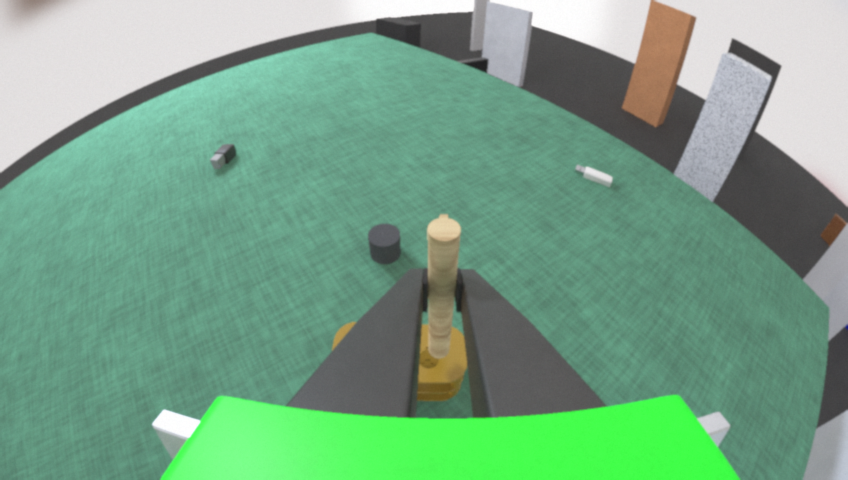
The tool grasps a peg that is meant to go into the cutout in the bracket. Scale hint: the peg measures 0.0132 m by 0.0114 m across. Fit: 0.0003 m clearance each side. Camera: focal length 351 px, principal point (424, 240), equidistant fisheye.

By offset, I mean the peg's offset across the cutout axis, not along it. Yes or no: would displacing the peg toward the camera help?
Yes
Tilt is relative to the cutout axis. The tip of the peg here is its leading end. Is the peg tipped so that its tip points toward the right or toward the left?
Its tip points toward the right.
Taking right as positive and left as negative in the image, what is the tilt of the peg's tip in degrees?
2°
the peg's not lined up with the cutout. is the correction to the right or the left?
to the left
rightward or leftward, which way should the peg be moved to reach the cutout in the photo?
leftward
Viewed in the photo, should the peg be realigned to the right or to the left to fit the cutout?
Left
